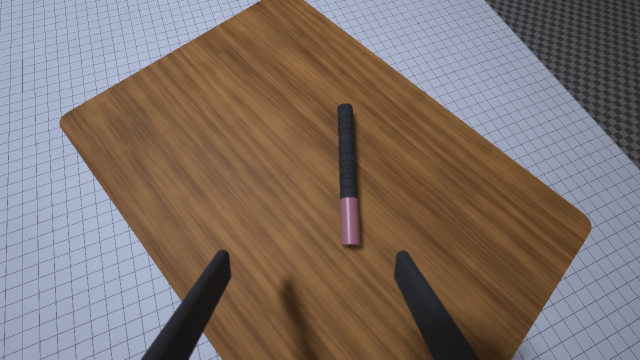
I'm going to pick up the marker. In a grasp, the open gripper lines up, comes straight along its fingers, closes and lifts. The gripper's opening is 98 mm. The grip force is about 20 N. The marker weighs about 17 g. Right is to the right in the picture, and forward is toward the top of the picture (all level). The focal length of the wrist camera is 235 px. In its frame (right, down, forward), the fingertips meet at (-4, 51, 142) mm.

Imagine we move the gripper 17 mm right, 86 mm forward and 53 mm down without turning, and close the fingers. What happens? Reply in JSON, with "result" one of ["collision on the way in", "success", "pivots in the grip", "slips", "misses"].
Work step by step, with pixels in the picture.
Open fingertips: (279, 165) and (383, 167)
Their height above the table: 13 mm
Way in: clear.
The fingers overlap it by 12 mm from their tips.
Width at the pads: 15 mm
Once gripped, the pads press on it about 10° from head-on.
Weight: about 17 g
Center of mass: (347, 169)
The pads can hold that.
Answer: {"result": "success"}
